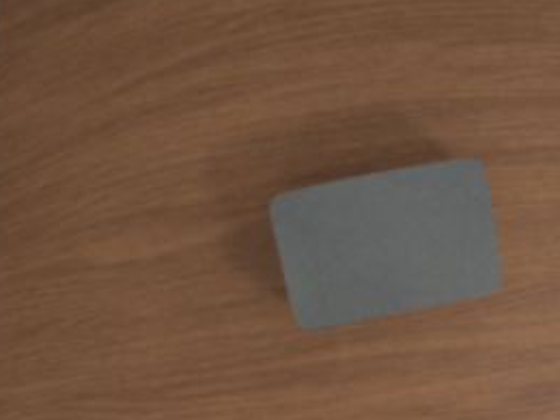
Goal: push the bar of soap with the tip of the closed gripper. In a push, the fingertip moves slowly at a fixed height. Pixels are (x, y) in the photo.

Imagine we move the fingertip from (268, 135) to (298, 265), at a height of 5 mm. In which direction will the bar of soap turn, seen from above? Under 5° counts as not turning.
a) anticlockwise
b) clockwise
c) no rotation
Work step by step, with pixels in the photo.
In the photo, it goes mostly down.
The center of mass is at (386, 240).
The push's line passes left of the center of mass.
Pushing down, left of the center of mass, turns it counterclockwise.
Answer: a
